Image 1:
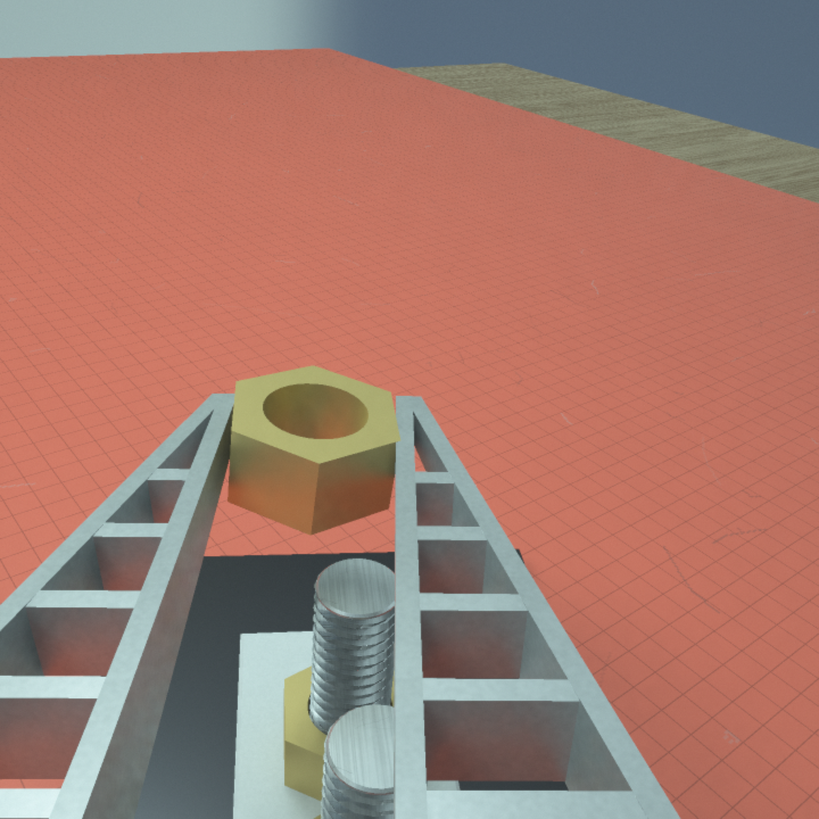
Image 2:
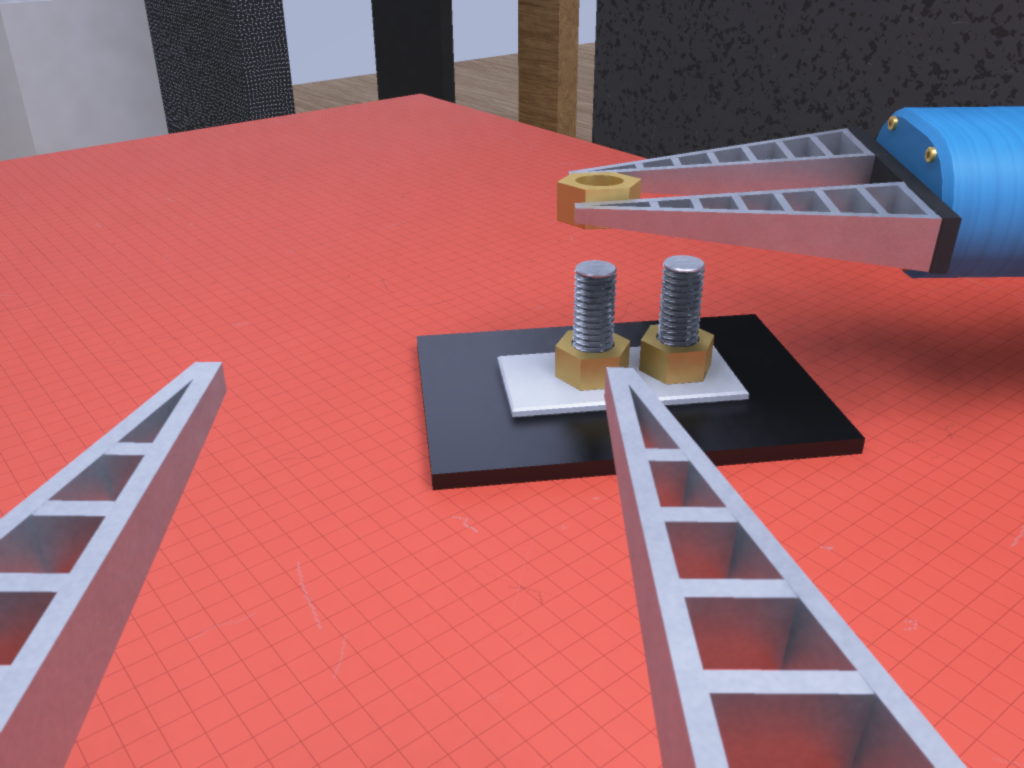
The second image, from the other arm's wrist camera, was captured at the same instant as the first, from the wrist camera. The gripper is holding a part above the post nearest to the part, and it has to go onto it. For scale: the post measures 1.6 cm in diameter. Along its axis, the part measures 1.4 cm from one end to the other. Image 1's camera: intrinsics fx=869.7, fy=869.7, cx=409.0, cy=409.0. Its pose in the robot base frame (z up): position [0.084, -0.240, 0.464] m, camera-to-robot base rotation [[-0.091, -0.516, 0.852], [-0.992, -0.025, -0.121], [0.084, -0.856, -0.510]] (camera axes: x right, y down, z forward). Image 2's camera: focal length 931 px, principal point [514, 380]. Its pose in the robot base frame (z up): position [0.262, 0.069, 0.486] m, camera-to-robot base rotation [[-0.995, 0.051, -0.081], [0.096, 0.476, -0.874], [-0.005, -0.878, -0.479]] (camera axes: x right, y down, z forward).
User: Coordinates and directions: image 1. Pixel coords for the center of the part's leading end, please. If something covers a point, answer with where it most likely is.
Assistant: [308, 479]
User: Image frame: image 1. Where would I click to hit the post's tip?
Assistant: [358, 585]
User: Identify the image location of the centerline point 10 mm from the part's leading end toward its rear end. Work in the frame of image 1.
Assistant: [313, 429]
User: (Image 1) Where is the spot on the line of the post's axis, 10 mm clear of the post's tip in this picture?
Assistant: [361, 541]
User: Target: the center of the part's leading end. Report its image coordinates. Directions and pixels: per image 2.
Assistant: [598, 219]
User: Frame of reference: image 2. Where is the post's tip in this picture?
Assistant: [595, 267]
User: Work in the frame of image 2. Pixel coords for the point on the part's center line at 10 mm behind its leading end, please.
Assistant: [599, 190]
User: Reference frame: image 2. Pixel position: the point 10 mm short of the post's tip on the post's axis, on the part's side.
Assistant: [596, 241]
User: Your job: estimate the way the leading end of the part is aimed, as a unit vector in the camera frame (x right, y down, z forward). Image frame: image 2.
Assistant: [0.01, 0.91, 0.42]
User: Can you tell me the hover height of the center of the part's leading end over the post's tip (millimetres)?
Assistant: 21.9
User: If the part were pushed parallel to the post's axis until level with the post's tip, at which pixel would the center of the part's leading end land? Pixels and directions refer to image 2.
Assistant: [596, 277]
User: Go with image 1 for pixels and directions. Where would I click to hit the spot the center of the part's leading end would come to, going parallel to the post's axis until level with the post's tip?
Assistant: [305, 579]
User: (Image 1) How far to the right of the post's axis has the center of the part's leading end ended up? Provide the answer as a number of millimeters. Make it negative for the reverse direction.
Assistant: -9.6
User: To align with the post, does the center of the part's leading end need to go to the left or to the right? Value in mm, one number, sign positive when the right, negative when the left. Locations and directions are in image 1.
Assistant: 9.6
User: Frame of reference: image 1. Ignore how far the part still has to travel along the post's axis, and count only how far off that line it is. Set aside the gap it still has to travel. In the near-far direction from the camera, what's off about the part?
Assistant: It's too far from the camera.
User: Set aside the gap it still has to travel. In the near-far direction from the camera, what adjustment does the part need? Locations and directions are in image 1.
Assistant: Move it nearer the camera.
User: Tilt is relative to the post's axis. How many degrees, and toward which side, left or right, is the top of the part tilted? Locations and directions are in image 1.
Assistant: 4 degrees, right
